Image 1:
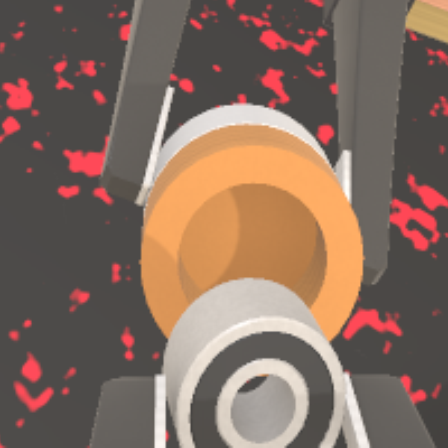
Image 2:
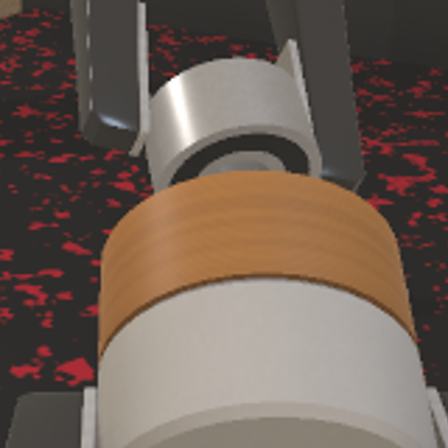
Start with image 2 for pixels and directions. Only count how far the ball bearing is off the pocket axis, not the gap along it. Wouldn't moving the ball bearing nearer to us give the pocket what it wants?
Yes
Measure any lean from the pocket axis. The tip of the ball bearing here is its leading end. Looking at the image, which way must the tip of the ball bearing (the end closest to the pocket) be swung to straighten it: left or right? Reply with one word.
left
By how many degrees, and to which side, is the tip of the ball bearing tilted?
9° to the right
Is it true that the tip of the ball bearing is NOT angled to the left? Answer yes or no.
yes
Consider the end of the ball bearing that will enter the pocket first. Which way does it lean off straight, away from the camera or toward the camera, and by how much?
Away from the camera, 2°
